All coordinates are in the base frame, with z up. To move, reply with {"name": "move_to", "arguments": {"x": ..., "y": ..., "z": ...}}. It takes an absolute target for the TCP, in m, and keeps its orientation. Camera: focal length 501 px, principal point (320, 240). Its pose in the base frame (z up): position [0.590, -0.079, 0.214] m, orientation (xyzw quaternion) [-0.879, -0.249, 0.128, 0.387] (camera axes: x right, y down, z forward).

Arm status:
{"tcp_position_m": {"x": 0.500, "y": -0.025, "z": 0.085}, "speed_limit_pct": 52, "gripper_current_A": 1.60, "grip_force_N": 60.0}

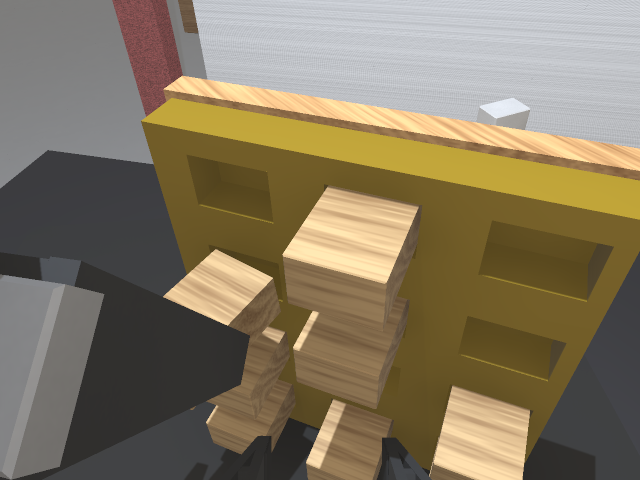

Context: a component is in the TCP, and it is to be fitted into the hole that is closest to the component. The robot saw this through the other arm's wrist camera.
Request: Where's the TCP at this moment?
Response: {"x": 0.500, "y": -0.025, "z": 0.085}
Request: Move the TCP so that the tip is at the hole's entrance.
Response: {"name": "move_to", "arguments": {"x": 0.495, "y": -0.021, "z": 0.082}}
